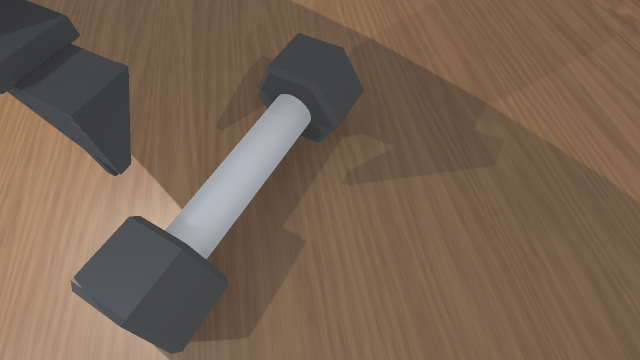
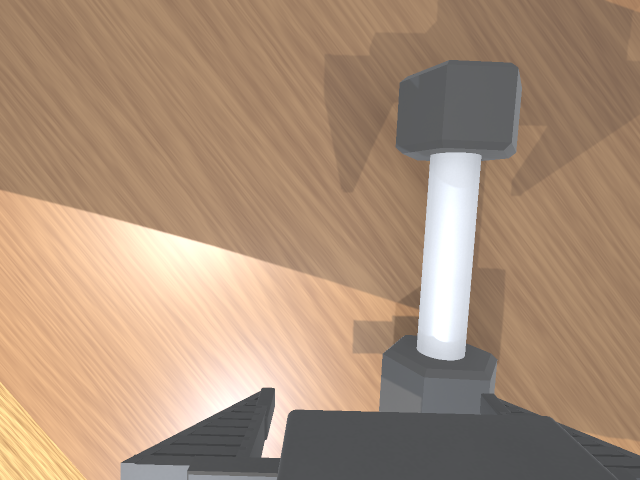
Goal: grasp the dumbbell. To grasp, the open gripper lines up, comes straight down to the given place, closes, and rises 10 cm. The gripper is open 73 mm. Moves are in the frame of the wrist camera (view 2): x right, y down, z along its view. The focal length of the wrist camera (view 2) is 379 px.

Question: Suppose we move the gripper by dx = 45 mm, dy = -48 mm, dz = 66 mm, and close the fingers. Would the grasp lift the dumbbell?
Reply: Yes
